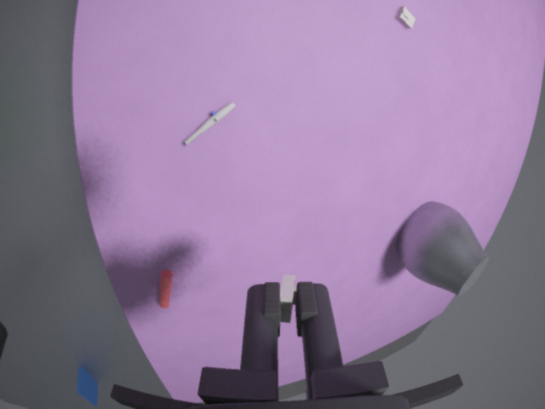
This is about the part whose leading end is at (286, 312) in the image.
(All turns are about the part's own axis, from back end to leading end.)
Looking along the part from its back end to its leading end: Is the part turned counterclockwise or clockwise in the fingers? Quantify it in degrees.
Clockwise, 10°
